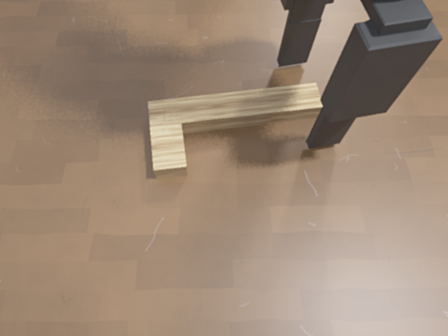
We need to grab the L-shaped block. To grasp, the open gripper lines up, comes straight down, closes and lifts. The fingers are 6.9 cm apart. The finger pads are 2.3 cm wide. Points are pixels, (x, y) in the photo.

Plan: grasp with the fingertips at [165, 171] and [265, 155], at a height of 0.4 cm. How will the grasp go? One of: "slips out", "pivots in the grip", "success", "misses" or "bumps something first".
bumps something first
